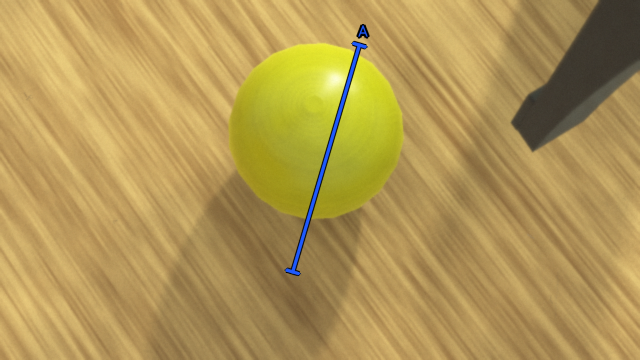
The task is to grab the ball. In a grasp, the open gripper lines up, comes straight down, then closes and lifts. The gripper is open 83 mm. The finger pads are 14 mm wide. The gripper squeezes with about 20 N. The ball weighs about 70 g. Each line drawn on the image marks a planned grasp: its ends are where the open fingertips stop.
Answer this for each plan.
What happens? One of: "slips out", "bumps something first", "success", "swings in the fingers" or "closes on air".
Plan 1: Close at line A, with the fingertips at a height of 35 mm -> success
